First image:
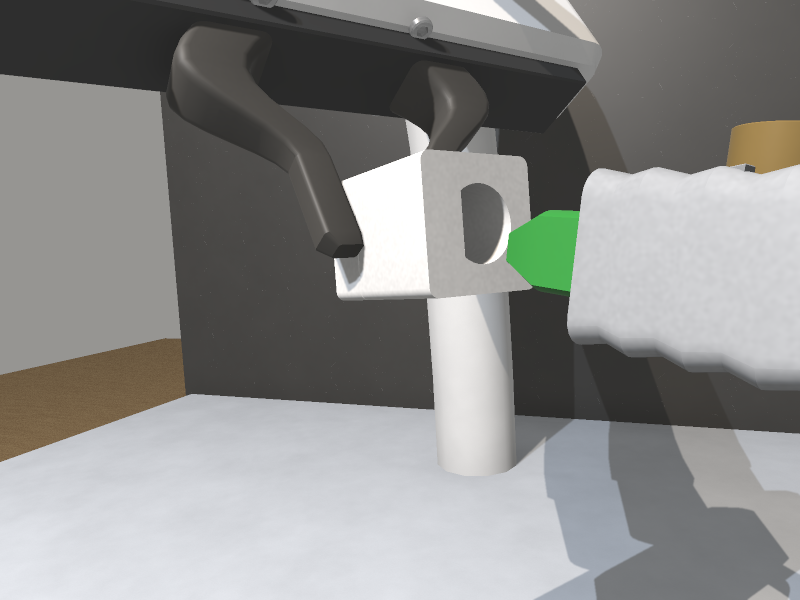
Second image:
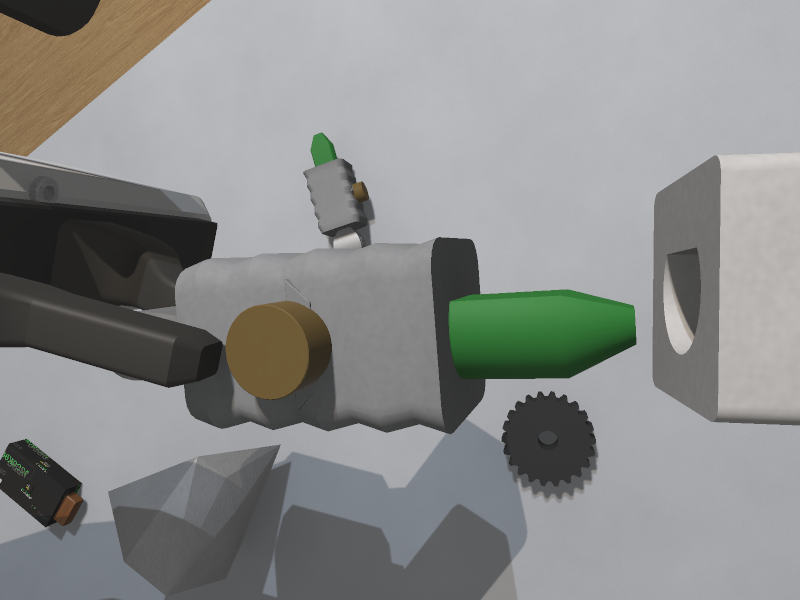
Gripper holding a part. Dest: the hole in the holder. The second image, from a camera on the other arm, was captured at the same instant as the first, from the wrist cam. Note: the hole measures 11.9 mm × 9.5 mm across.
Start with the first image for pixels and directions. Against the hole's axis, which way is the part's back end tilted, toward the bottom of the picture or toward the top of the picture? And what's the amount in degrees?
Down, 10.1°

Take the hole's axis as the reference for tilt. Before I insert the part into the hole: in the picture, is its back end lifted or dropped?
Dropped

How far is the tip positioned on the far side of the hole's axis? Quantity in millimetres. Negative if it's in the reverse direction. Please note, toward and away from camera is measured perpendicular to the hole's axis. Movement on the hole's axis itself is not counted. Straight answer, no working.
2.7

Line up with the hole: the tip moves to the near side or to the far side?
Near side

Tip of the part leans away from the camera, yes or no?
No

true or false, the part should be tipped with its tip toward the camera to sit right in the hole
false

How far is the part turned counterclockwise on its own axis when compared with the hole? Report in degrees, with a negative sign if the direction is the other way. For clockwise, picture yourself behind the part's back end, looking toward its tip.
-3.8

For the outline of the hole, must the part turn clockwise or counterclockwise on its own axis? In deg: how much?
Counterclockwise, 3.8°

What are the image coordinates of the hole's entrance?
x=481, y=223

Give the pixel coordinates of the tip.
x=513, y=247

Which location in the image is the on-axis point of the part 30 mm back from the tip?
x=727, y=271

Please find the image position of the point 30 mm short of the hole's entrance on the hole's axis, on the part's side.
x=672, y=189

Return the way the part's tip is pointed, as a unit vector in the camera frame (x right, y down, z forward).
[-0.61, -0.15, 0.78]

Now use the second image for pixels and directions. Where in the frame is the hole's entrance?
x=680, y=289

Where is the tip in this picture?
x=634, y=320

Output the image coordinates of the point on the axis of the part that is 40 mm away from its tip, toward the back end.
x=283, y=334

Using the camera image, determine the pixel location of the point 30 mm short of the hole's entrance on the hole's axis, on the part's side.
x=362, y=288

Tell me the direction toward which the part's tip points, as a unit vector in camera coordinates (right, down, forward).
[0.94, -0.05, -0.34]

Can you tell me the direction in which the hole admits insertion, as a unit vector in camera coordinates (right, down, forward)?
[0.98, 0.01, -0.18]

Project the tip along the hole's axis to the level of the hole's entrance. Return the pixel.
x=668, y=321

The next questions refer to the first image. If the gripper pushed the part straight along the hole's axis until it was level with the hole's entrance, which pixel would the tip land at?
x=498, y=249
